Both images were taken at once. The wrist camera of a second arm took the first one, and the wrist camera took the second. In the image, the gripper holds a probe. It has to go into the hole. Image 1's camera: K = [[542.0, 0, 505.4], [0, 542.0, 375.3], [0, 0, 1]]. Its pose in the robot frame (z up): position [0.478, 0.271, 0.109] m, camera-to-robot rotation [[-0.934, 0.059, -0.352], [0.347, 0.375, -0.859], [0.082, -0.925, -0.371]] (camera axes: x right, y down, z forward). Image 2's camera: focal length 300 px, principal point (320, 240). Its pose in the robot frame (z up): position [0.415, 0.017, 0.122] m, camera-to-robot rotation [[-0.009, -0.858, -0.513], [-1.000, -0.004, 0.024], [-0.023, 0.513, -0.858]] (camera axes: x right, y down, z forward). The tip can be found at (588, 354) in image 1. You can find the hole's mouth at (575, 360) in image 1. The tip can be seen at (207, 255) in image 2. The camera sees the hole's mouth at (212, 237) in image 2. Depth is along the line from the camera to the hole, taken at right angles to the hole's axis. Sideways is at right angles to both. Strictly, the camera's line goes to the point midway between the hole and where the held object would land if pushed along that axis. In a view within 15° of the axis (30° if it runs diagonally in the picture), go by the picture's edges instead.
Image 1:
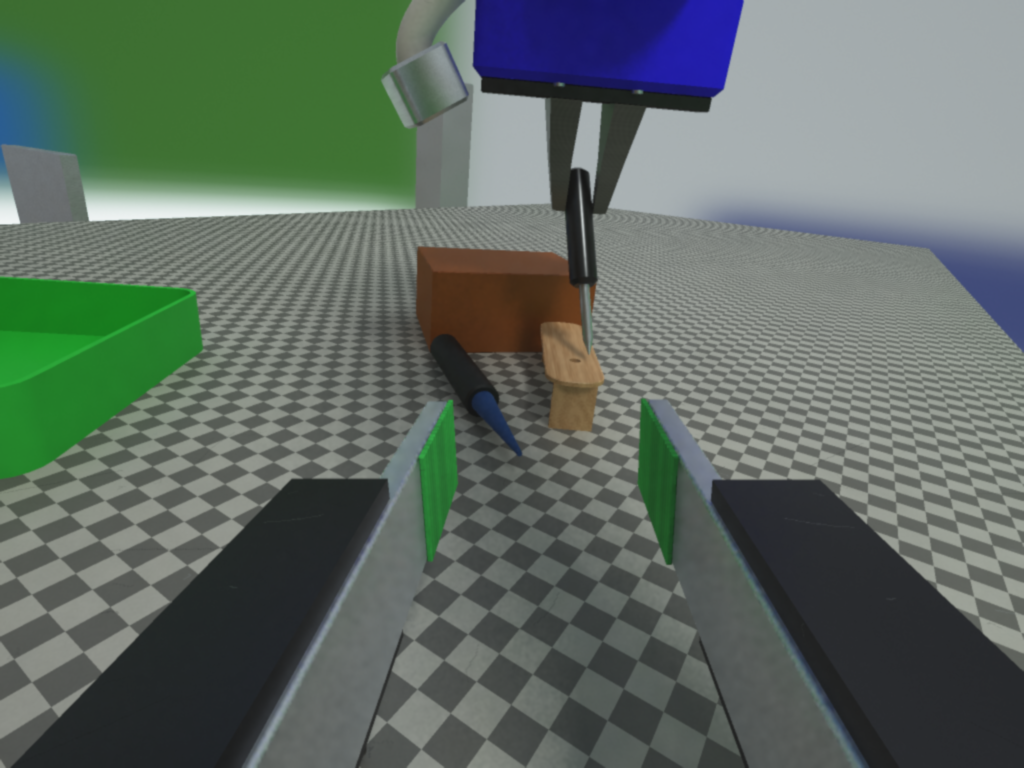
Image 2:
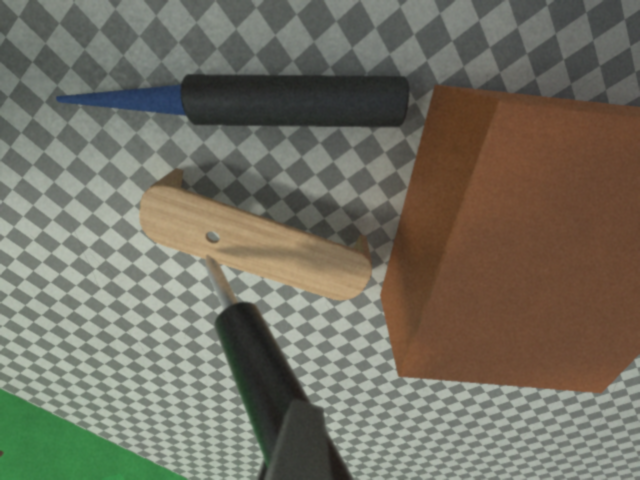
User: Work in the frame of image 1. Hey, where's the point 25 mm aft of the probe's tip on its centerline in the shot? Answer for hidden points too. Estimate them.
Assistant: (585, 303)
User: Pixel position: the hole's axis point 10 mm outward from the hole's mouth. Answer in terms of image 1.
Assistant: (577, 340)
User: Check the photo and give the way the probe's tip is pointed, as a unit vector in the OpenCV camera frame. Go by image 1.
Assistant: [0.05, 0.98, -0.17]
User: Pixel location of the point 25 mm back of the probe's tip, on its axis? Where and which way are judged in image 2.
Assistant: (226, 296)
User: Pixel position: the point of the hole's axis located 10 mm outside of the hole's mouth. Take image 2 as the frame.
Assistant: (203, 251)
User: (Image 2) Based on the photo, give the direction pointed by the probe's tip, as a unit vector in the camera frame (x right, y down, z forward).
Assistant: [-0.51, -0.50, 0.70]
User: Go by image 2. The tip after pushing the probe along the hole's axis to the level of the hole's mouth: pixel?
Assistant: (210, 250)
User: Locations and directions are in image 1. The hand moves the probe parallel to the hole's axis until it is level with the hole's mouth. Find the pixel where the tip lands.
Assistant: (587, 361)
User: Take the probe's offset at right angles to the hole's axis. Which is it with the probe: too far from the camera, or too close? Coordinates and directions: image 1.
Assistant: Too far from the camera, 1 mm.
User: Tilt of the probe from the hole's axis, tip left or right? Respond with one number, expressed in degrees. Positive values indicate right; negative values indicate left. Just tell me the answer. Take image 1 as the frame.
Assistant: 12
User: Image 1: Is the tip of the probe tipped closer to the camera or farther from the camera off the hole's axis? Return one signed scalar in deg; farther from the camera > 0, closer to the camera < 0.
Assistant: -31
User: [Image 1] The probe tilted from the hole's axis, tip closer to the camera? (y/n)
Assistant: yes
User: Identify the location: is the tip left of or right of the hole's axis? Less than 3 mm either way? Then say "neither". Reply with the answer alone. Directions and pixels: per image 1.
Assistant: right
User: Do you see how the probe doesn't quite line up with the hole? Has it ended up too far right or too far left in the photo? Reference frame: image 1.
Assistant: It's ended up too far right.
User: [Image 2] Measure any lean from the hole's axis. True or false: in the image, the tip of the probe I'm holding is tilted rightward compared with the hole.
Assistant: False
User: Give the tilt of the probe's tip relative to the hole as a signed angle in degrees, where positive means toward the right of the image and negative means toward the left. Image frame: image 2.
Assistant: -28°
